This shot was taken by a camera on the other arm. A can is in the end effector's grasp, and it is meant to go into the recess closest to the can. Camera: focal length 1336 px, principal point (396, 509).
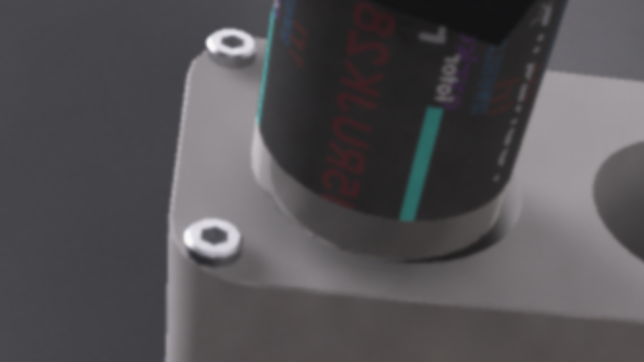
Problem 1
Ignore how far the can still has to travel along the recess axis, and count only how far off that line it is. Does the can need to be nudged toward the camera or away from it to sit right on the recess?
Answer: Away from it

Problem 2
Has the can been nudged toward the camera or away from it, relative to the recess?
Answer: Toward it

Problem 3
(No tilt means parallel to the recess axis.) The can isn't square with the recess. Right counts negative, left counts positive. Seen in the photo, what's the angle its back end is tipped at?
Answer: -3°

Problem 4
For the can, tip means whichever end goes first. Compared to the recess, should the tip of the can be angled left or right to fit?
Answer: Right.

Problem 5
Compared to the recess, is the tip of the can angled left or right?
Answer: Left.

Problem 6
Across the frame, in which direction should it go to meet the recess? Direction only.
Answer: right

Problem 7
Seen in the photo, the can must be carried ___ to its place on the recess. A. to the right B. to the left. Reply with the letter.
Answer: A

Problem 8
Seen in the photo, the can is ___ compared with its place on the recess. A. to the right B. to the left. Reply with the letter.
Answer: B
